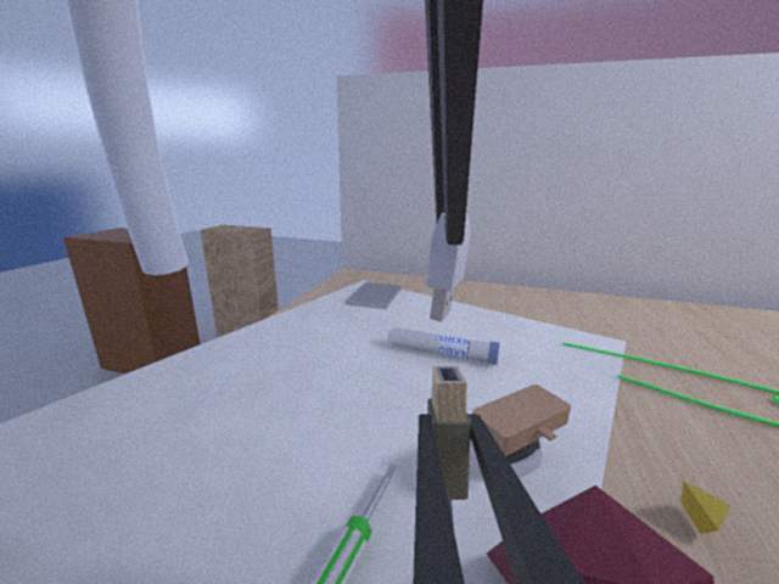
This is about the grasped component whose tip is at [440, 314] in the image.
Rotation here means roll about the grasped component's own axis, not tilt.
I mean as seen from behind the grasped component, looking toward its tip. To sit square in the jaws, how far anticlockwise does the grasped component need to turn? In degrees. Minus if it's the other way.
24
